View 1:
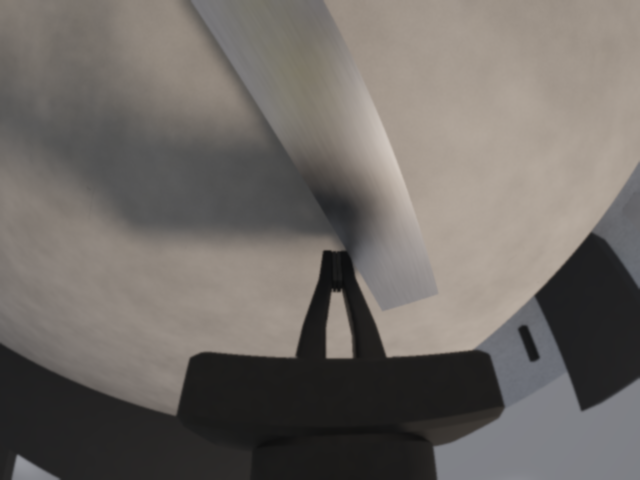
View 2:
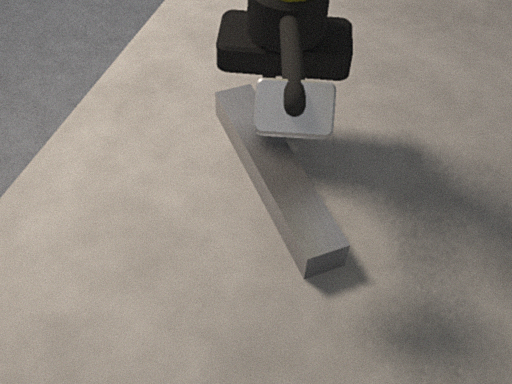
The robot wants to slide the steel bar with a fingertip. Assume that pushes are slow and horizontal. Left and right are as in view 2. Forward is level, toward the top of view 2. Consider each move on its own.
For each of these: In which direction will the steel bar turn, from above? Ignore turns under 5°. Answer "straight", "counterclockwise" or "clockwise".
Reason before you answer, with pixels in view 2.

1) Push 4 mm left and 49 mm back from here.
Center of mass: (274, 171)
Path: (279, 120) to (275, 159)
The line of the push goes through the center of mass.
The fingertip meets that side 63° from head-on, so it slides along it, and the force ends up right of the center of mass.
That turns it counterclockwise.
Answer: counterclockwise

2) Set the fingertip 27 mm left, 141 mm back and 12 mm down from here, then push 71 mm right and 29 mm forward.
Center of mass: (274, 171)
Path: (248, 254) to (336, 225)
Looking along the push, its line passes 65 mm right of the center of mass.
Pushing on the right turns it counterclockwise.
Answer: counterclockwise

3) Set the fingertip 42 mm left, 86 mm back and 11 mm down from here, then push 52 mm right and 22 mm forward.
Center of mass: (274, 171)
Path: (230, 199) to (292, 180)
Looking along the push, its line passes 9 mm right of the center of mass.
Pushing on the right turns it counterclockwise.
Answer: counterclockwise

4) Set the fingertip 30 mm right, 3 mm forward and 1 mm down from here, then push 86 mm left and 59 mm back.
Center of mass: (274, 171)
Path: (311, 119) to (216, 164)
Looking along the push, its line passes 33 mm right of the center of mass.
Pushing on the right turns it counterclockwise.
Answer: counterclockwise

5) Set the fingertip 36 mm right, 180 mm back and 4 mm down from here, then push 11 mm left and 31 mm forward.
Center of mass: (274, 171)
Path: (335, 294) to (317, 258)
The line of the push goes through the center of mass.
That leaves almost no lever to turn it.
Answer: straight

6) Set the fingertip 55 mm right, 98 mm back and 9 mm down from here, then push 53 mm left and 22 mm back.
Center of mass: (274, 171)
Path: (347, 210) to (284, 230)
Looking along the push, its line passes 57 mm left of the center of mass.
Pushing on the left turns it clockwise.
Answer: clockwise

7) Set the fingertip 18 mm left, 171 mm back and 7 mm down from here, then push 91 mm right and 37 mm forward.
Center of mass: (274, 171)
Path: (260, 285) to (376, 246)
Looking along the push, its line passes 97 mm right of the center of mass.
Pushing on the right turns it counterclockwise.
Answer: counterclockwise

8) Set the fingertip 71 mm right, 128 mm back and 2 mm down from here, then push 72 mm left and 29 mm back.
Center of mass: (274, 171)
Path: (373, 236) to (282, 266)
Looking along the push, its line passes 91 mm left of the center of mass.
Pushing on the left turns it clockwise.
Answer: clockwise
